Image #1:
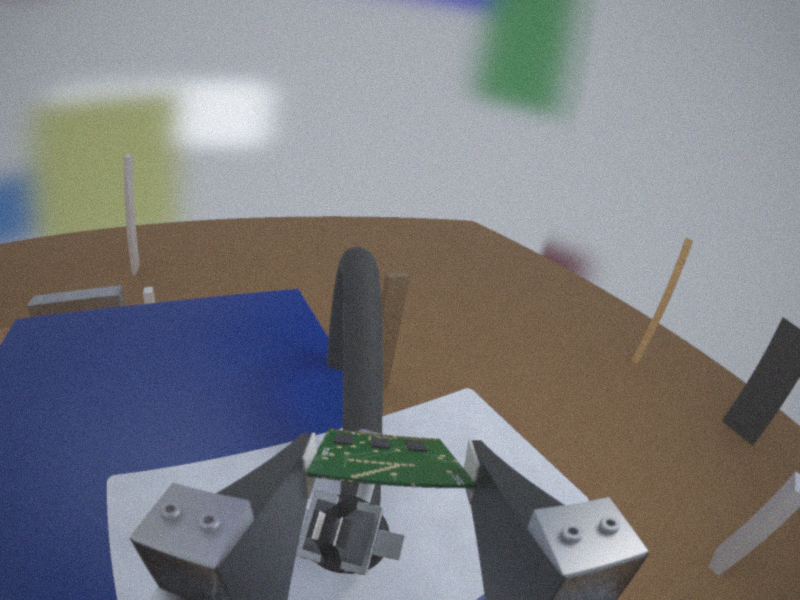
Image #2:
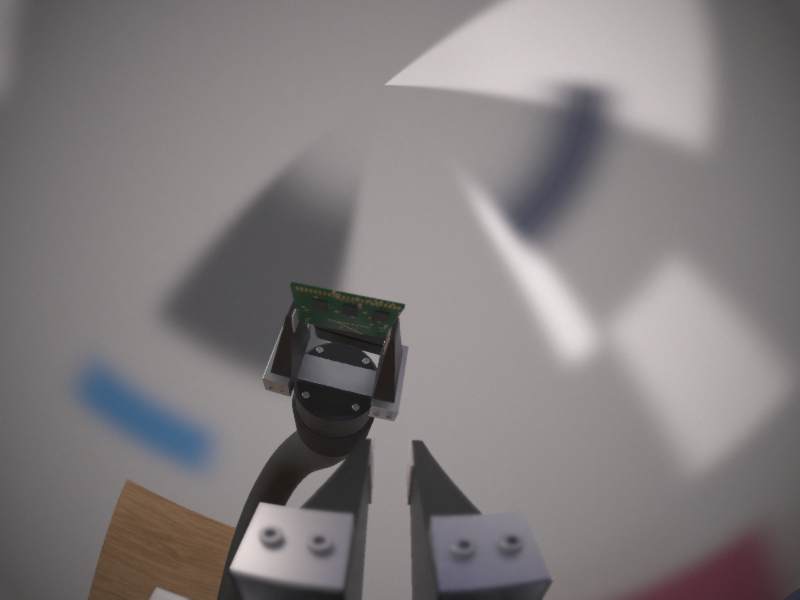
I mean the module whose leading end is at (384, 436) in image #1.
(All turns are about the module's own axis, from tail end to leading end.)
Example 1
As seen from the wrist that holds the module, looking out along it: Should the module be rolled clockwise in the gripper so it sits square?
no
